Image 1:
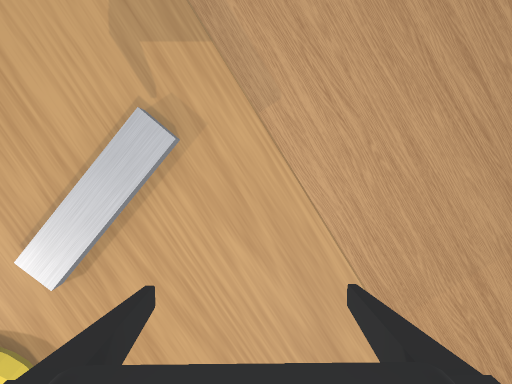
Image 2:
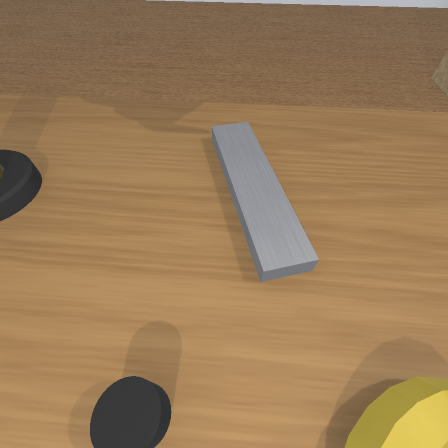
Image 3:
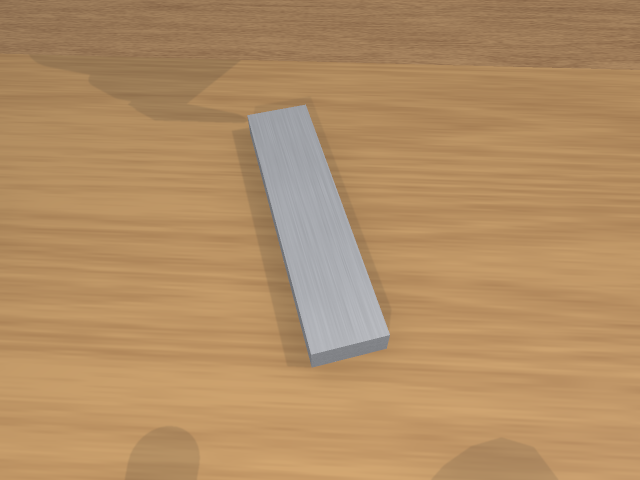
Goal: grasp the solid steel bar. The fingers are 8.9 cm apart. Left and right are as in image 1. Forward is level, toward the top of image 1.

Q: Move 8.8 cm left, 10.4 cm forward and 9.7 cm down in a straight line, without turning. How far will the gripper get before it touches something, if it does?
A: All the way
